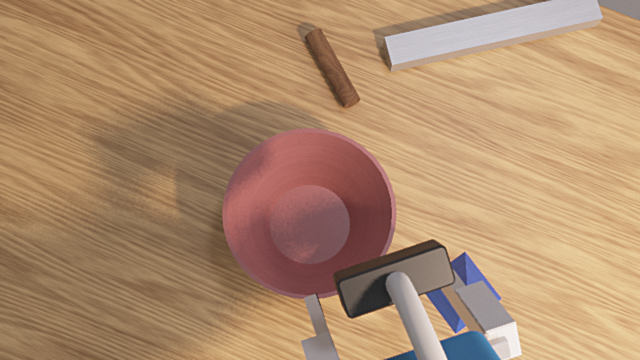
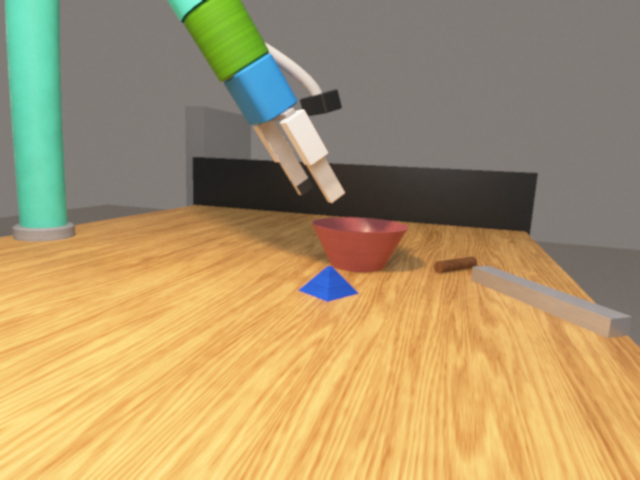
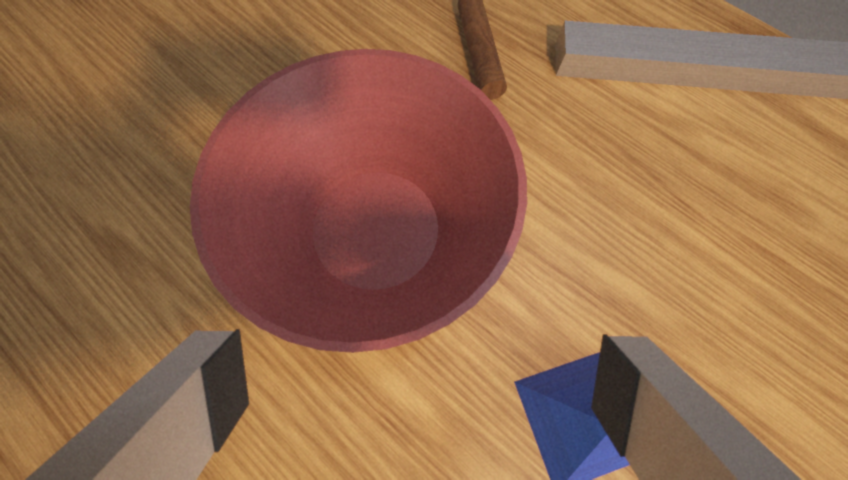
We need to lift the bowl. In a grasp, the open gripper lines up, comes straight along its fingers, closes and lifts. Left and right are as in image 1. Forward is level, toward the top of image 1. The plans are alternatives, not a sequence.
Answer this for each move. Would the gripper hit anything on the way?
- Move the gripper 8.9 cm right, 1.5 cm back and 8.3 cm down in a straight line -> No.
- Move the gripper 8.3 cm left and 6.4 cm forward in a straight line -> No.
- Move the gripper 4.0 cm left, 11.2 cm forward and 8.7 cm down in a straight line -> Yes.
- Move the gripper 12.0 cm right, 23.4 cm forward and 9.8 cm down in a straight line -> Yes.
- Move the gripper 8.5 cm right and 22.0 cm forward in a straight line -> No.
